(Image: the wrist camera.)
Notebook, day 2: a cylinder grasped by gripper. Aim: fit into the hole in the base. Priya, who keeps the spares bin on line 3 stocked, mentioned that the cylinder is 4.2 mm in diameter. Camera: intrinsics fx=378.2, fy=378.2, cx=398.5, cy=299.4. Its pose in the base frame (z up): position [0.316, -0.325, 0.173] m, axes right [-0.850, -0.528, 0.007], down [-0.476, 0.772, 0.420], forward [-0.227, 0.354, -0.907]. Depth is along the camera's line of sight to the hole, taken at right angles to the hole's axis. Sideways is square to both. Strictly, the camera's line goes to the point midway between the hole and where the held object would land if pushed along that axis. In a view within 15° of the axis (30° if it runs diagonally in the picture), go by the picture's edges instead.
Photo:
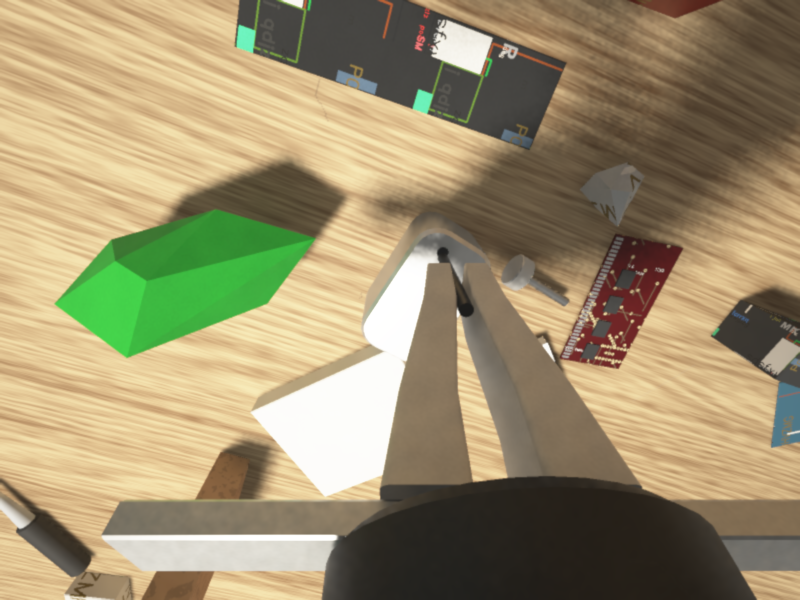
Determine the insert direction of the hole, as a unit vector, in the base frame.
[0.00, 0.00, -1.00]

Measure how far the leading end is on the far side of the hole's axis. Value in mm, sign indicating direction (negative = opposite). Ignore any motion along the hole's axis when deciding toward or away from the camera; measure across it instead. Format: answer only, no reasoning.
2

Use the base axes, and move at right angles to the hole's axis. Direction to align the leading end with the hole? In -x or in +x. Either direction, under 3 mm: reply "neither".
neither

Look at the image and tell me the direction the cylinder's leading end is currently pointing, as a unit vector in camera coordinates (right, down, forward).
[-0.02, -0.38, 0.93]

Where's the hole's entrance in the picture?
[442, 252]

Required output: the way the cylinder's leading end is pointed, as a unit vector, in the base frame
[-0.02, 0.05, -1.00]

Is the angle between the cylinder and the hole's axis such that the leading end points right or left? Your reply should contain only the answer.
left

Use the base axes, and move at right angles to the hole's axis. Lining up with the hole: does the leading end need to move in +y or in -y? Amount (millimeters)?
-y, 2 mm

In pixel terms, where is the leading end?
[442, 258]

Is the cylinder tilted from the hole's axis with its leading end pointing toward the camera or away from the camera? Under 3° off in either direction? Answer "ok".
ok

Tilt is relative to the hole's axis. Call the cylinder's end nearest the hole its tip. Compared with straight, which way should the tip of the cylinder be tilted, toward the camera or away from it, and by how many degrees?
Toward the camera, 2°

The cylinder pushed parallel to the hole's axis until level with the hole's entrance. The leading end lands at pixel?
[442, 258]

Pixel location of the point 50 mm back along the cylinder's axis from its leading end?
[465, 309]

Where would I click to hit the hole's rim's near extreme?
[440, 247]

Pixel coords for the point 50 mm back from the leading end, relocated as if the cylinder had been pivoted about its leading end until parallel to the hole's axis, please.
[463, 317]
